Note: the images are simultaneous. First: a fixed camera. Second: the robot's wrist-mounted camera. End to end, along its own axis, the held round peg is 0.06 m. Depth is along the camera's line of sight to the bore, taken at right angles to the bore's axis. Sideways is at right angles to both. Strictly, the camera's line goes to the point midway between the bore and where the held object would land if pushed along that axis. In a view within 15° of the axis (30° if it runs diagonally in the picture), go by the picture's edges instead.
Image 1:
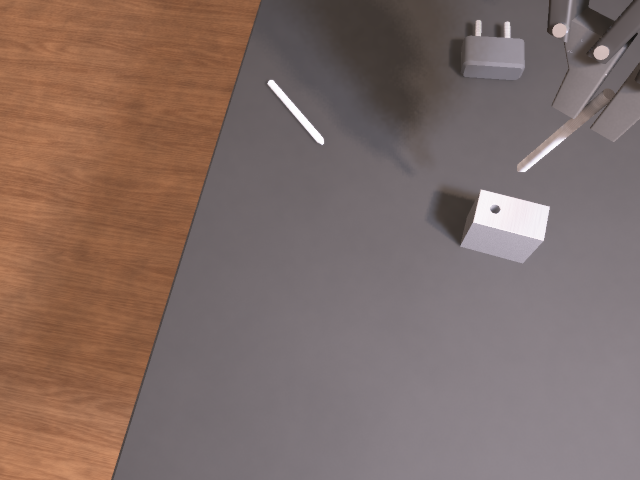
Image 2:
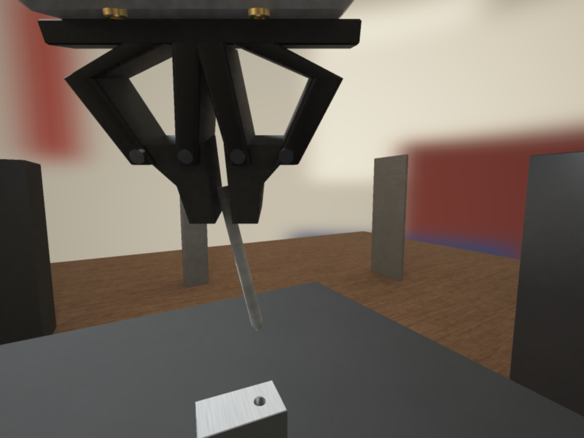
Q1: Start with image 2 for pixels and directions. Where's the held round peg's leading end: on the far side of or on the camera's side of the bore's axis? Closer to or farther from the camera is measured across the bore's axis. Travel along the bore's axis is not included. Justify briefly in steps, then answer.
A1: Image 2: bottom at (258, 329), bore at (260, 400)
Image 1: bottom at (518, 170), bore at (495, 208)
Let g be the gap along the axis, d the offset away from image 2's camera, and s the offset to the right in image 2
s ≈ -0.1 mm
In image 2 it looks 24.8 mm out along the axis: 0.77 g + 0.64 d = 24.8
In image 1 it looks 20.2 mm out along the axis: 0.5 g - 0.87 d - 0.01 s = 20.2
Solving: g = 34.9 mm, d = -3.2 mm
So: camera's side
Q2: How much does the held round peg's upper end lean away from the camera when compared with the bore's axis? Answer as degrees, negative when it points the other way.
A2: -3
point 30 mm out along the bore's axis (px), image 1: (512, 180)
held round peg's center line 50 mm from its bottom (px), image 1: (589, 110)
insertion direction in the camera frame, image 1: [0.05, 0.38, 0.92]
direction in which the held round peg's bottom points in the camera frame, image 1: [-0.16, 0.31, 0.94]
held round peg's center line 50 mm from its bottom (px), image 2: (229, 213)
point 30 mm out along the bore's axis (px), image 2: (259, 336)
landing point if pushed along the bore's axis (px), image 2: (259, 406)
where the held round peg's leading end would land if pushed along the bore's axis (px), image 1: (498, 204)
